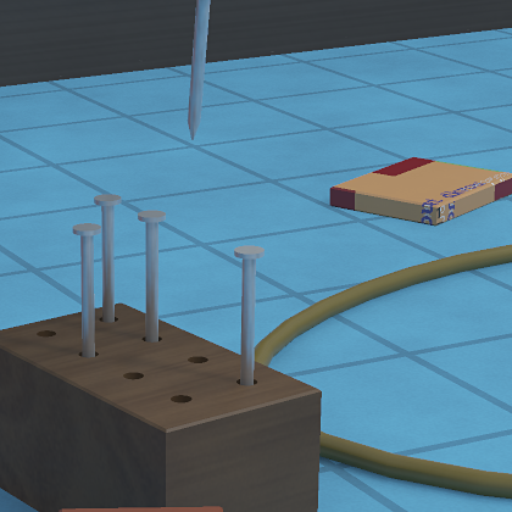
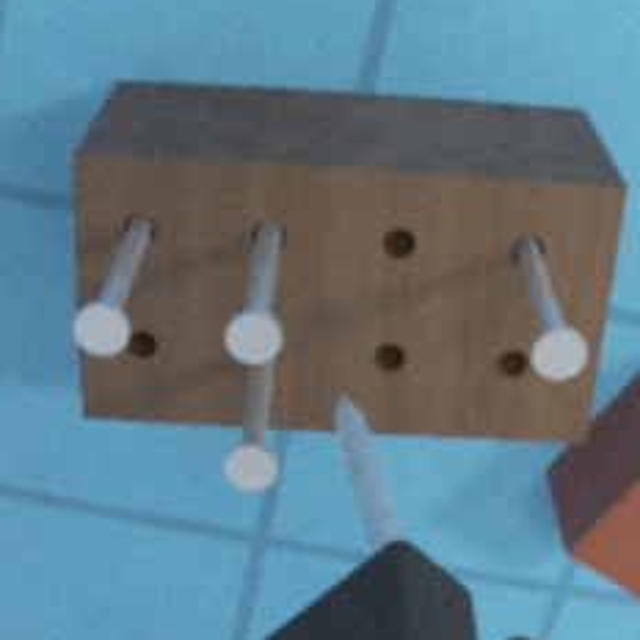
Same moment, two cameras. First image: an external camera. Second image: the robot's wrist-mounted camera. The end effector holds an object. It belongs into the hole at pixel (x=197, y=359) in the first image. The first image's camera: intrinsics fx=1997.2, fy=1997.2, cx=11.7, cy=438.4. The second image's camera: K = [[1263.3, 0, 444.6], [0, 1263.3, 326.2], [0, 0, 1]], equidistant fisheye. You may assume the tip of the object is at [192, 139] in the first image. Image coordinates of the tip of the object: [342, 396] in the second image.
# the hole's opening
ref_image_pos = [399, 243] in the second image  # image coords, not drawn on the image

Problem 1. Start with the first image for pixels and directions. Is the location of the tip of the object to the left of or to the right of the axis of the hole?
Left

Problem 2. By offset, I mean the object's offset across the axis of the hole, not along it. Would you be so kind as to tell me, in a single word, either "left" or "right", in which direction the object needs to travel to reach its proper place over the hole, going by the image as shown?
right

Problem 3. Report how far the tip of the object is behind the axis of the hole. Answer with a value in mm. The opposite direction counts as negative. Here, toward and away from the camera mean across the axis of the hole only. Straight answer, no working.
8

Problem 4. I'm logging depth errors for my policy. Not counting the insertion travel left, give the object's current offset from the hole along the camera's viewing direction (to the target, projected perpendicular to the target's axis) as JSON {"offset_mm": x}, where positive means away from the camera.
{"offset_mm": 8}

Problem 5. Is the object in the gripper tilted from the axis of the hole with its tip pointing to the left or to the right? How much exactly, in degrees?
Left, 4 degrees

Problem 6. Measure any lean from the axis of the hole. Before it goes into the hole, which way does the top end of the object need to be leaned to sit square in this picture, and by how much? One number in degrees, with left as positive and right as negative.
4°

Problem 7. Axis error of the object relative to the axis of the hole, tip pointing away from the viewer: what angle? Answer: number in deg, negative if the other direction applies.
9
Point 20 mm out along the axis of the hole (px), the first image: [198, 265]
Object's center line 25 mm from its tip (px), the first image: [201, 18]
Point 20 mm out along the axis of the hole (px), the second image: [405, 316]
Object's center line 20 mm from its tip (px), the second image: [383, 535]
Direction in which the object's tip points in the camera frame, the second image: [-0.23, -0.50, 0.84]
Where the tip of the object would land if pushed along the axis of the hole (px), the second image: [344, 214]
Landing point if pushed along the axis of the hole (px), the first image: [191, 347]
